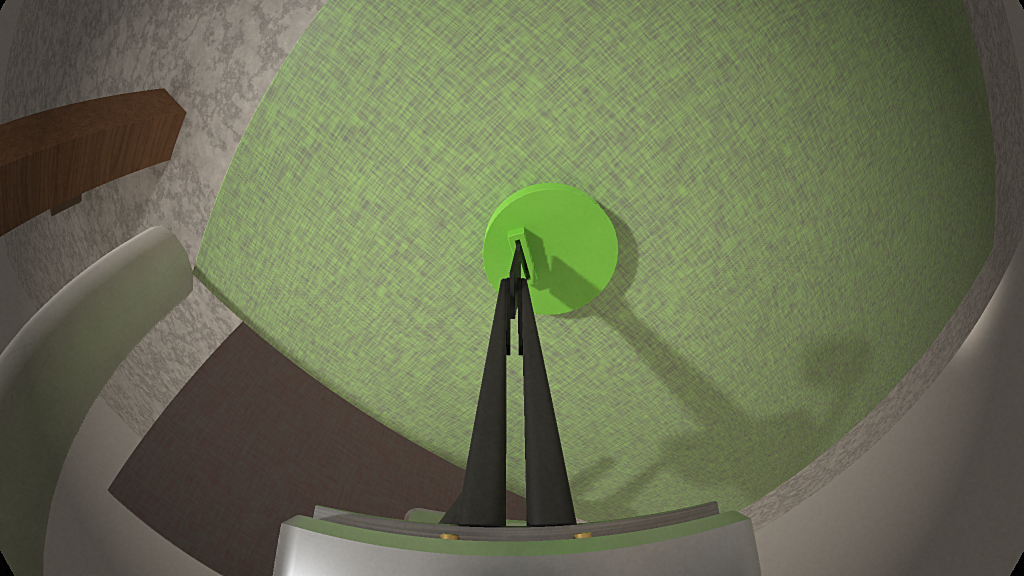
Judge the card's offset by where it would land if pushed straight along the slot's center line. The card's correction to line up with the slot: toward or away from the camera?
Away

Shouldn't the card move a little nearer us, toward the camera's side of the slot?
No

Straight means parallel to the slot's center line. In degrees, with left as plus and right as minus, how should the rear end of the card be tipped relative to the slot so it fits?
-6°

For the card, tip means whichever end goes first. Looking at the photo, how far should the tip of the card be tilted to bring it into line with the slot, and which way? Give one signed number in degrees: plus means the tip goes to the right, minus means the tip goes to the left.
-6°

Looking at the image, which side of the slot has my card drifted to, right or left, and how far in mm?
Left, 2.3 mm

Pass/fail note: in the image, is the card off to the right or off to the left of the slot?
Off to the left

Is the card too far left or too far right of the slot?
left

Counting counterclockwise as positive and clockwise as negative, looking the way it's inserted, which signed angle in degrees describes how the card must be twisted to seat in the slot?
15°
